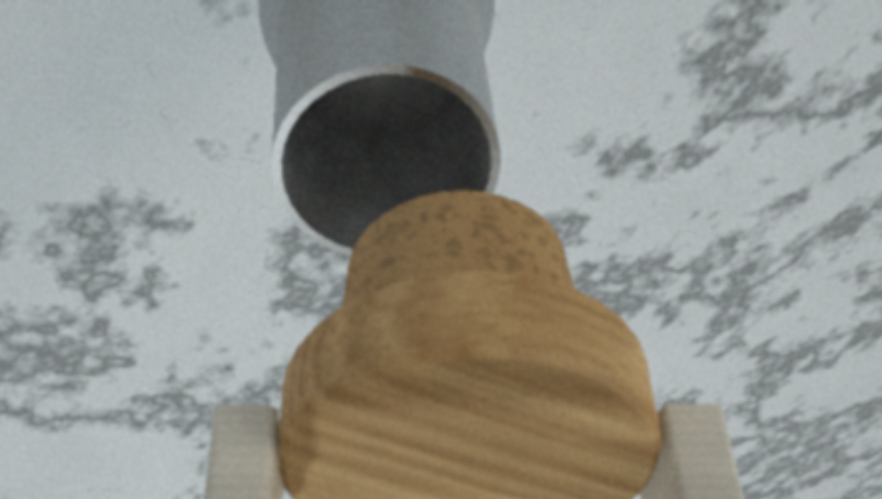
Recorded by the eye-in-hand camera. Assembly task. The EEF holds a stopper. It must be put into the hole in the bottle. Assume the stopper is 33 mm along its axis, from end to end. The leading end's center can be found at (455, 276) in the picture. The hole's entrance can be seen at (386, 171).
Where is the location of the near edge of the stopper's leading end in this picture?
(451, 191)
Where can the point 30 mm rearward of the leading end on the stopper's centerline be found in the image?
(466, 454)
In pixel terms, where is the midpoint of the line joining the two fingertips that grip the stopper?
(464, 437)
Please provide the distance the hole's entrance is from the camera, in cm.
16.5 cm
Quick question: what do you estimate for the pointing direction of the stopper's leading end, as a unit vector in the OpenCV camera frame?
[0.00, -0.85, 0.53]
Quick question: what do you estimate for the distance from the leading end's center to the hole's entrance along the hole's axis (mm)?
28.0 mm
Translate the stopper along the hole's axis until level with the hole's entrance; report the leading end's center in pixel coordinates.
(441, 153)
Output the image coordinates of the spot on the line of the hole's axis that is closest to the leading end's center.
(393, 294)
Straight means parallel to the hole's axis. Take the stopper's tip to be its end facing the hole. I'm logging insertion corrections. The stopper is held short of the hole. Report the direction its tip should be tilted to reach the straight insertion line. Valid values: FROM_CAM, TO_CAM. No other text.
FROM_CAM
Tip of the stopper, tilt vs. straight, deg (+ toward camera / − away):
3°
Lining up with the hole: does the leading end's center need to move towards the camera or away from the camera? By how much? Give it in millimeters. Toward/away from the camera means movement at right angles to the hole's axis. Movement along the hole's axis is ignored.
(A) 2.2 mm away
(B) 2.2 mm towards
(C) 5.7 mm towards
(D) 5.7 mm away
A
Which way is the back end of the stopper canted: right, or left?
It's canted left.
